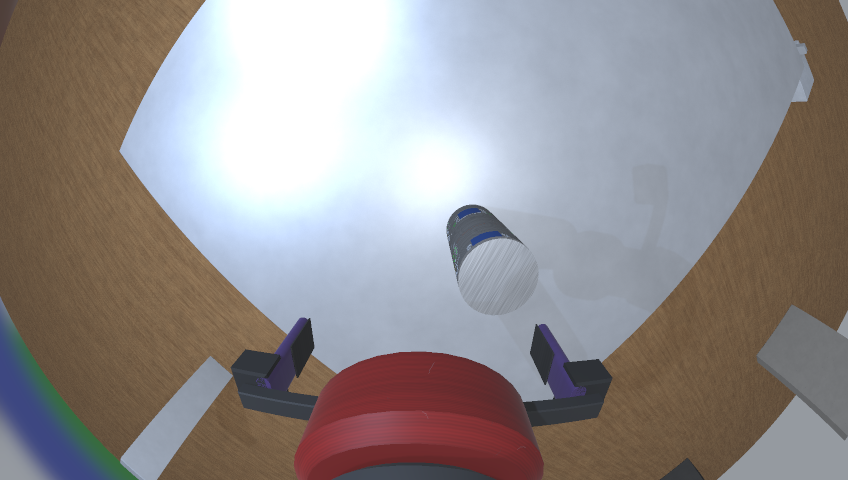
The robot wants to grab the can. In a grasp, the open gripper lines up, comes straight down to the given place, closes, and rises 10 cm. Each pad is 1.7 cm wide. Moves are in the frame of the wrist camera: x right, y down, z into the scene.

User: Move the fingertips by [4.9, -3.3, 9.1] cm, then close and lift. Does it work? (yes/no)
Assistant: yes

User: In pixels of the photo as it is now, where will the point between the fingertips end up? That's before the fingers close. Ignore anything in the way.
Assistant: [488, 258]

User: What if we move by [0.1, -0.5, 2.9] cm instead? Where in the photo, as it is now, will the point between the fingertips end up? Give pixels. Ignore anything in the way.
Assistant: [425, 314]

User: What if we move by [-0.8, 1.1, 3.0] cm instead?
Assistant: [408, 341]

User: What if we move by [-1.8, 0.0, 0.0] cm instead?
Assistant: [383, 339]

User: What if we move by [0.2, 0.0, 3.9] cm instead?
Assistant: [426, 319]

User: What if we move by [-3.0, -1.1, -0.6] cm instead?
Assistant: [356, 319]

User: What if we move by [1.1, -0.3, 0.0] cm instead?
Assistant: [446, 334]

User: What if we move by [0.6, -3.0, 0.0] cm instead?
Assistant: [434, 276]

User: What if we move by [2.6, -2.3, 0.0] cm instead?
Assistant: [479, 292]
